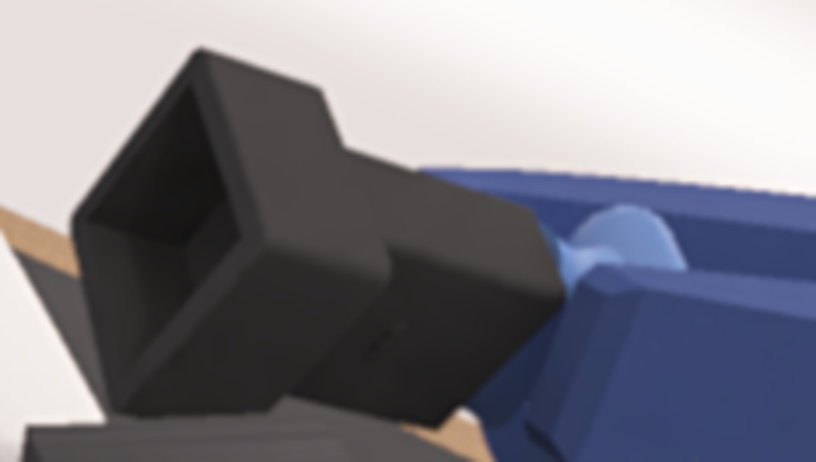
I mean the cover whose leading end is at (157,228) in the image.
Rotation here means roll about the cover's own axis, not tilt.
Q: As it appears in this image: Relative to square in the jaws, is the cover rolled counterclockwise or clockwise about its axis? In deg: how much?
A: 29 degrees clockwise

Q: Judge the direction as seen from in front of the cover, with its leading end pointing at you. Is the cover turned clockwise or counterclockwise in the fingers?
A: clockwise

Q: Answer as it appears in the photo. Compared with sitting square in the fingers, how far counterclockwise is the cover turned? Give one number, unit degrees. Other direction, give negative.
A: -29
